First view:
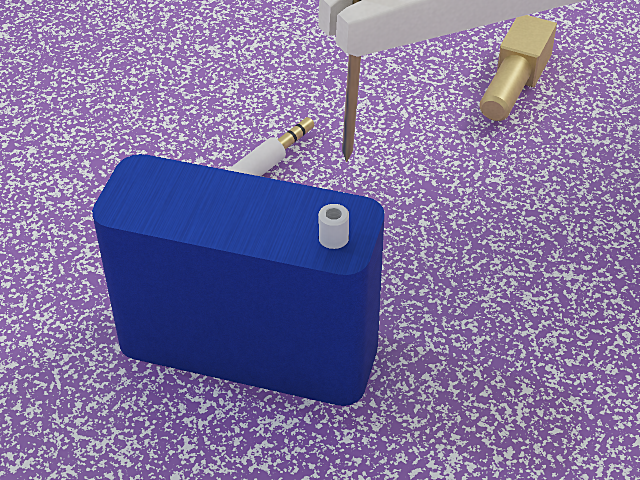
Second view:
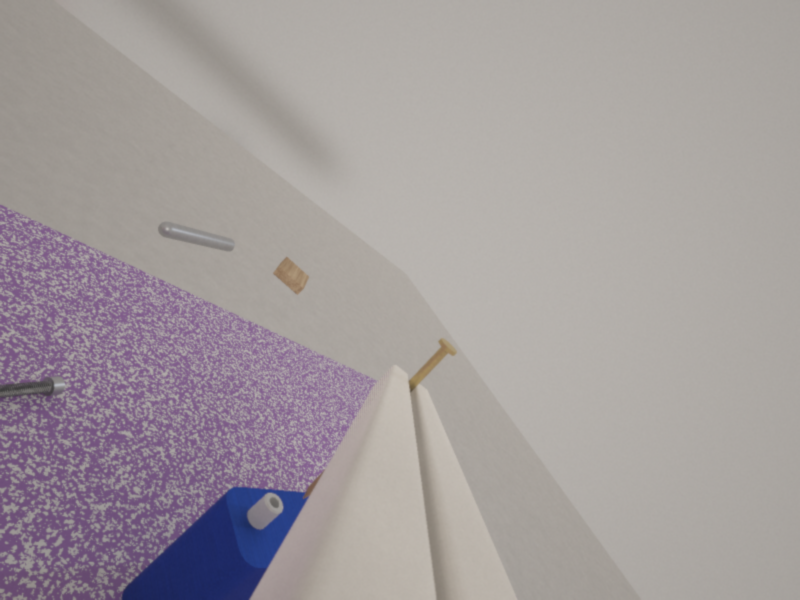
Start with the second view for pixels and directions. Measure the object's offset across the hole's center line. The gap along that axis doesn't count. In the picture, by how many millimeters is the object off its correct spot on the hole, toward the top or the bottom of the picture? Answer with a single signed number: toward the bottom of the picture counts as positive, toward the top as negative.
+4.0 mm
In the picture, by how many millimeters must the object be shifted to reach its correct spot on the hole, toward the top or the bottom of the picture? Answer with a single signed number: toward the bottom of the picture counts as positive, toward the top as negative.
-4.0 mm
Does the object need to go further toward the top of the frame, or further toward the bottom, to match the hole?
Further toward the top
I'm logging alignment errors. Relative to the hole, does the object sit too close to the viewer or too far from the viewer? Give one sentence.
It sits too close to the viewer.
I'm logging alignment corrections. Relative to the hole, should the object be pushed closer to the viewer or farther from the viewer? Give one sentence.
It should be pushed farther from the viewer.
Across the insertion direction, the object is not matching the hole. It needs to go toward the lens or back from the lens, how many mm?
Back from the lens, 3.6 mm.
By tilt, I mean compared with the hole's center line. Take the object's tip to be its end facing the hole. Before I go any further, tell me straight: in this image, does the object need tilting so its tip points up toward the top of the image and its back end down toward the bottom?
Yes
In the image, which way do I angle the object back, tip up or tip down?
Tip up
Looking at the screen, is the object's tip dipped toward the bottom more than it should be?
Yes
